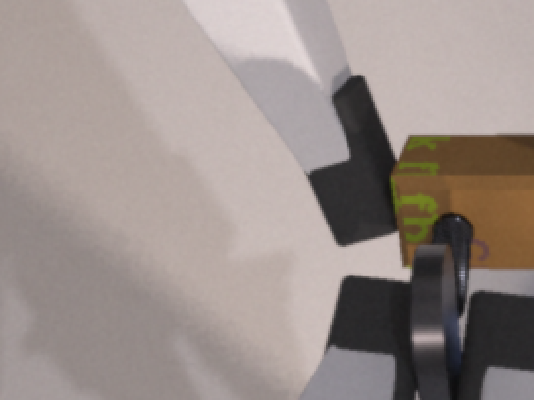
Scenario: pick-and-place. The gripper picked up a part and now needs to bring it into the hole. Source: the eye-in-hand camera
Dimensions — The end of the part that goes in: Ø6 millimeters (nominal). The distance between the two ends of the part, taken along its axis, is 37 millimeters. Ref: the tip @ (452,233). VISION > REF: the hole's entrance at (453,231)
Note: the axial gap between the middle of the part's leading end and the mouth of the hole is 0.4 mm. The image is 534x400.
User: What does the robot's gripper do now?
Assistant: Swing the part's back end 5° left, pivoting on its tip. Then guide it straight in.

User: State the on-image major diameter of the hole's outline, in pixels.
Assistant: 43 px

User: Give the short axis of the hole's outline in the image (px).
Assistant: 37 px

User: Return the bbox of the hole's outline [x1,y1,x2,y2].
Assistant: [432, 212, 474, 249]

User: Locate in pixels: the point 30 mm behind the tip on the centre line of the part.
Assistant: (437,357)

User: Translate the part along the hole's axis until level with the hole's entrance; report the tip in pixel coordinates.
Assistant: (453,232)
